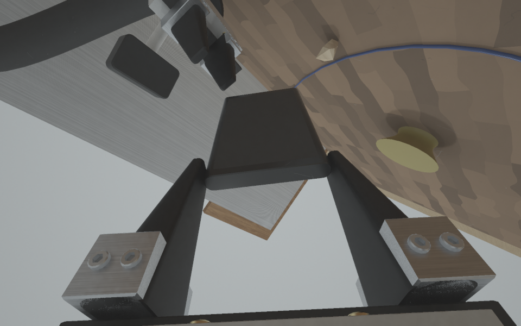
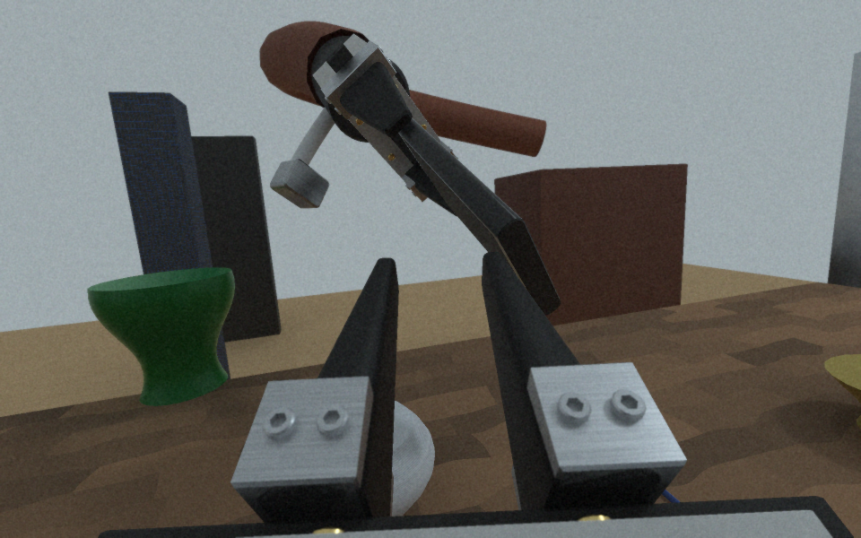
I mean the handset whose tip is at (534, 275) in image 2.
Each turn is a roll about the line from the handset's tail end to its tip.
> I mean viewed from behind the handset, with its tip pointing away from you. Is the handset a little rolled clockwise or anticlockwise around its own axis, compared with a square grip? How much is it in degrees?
anticlockwise, 5 deg
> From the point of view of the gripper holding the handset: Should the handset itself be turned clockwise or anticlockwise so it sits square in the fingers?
clockwise
